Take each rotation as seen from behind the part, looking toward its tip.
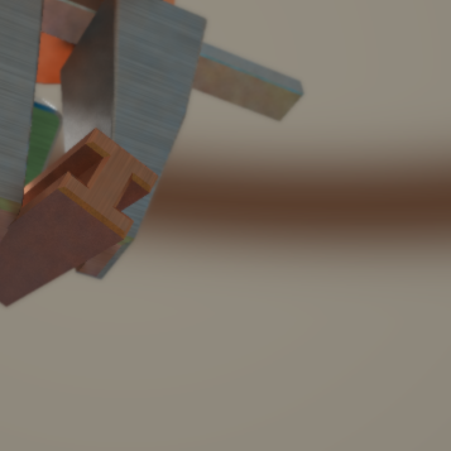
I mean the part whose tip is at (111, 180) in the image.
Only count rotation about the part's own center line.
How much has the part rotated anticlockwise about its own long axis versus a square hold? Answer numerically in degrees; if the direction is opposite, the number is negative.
21
